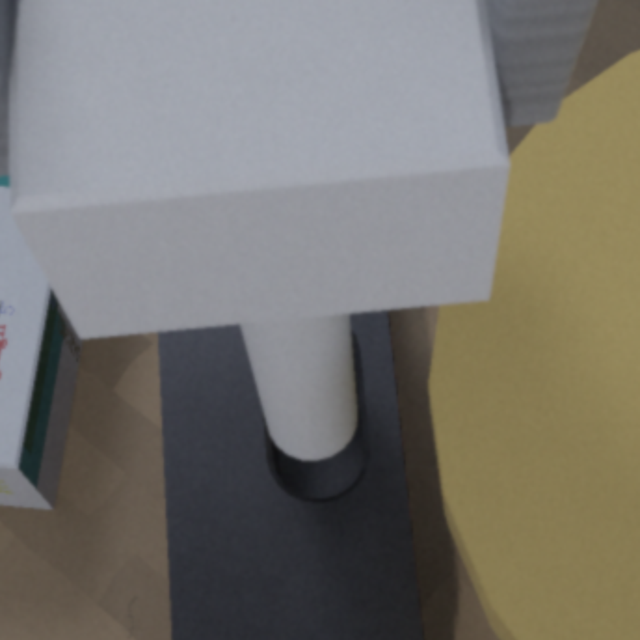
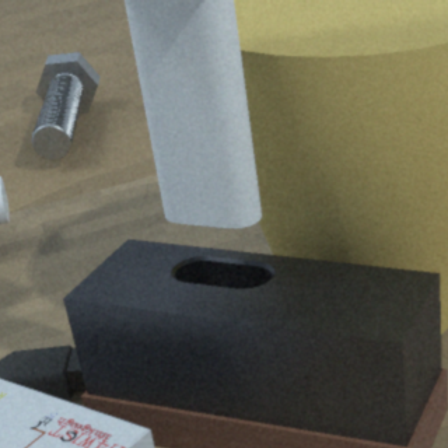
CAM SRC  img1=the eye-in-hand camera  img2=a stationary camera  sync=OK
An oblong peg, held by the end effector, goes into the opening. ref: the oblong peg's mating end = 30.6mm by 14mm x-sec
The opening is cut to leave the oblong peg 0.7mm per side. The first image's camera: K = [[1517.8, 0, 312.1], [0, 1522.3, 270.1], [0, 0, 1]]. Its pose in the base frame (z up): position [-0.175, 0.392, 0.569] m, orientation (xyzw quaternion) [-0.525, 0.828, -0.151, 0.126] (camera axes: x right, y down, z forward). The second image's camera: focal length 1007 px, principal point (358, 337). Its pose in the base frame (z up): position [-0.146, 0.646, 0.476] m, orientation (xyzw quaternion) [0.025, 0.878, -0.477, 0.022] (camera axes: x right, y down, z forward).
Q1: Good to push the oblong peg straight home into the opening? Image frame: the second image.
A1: Yes. It's lined up and straight, so guide it straight in.

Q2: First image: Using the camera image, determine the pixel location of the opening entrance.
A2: (314, 403)

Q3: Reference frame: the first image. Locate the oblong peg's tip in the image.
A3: (307, 365)

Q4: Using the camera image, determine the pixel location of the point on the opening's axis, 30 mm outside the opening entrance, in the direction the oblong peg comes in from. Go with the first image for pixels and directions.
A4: (304, 343)

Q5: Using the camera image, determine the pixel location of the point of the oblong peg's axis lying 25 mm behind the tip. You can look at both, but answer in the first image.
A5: (297, 306)

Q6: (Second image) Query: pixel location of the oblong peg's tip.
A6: (213, 215)

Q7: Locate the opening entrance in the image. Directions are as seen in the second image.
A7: (222, 272)

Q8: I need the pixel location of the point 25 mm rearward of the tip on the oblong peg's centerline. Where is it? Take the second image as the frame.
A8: (200, 136)

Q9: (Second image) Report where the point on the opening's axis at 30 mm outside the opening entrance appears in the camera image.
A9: (208, 183)

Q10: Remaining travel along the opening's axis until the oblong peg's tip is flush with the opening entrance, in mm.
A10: 19.5 mm

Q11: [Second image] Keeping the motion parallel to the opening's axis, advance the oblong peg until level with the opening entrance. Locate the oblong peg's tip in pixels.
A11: (222, 272)

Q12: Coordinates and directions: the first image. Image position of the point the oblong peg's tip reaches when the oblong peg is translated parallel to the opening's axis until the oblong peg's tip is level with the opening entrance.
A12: (313, 402)
